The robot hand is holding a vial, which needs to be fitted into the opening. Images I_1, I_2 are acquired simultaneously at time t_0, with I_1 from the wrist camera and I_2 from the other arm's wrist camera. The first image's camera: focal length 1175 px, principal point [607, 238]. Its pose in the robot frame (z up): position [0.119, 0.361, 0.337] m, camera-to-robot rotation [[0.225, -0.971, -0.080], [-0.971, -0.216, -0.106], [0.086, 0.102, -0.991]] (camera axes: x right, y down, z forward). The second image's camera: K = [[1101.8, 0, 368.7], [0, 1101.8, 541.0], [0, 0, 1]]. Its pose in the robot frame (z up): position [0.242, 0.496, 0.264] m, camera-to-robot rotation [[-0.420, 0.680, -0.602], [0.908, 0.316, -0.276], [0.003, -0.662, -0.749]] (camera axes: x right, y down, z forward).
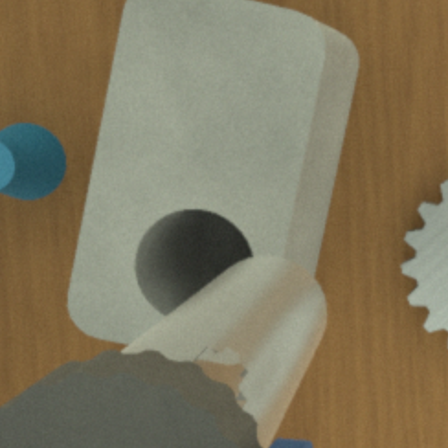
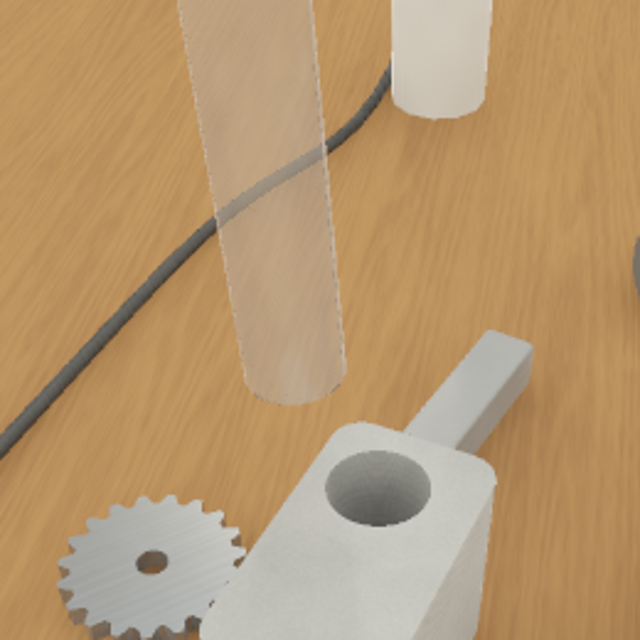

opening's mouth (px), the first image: [194, 267]
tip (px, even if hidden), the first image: [268, 312]
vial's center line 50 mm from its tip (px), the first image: [225, 365]
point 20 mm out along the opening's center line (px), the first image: [169, 279]
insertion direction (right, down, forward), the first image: [-0.09, -0.10, 0.99]
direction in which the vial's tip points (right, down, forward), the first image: [-0.15, -0.11, 0.98]
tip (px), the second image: [295, 374]
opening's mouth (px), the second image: [378, 487]
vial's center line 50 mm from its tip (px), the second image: [268, 176]
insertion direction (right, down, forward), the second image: [0.00, 0.66, 0.75]
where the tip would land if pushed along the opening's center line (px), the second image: [300, 457]
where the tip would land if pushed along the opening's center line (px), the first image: [291, 293]
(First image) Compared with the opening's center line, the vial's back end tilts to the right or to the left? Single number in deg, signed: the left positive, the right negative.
-4
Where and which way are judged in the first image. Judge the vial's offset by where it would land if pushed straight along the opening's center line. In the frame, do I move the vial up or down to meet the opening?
up
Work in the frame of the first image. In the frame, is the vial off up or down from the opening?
down
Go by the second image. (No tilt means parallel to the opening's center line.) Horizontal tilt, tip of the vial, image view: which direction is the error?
Right
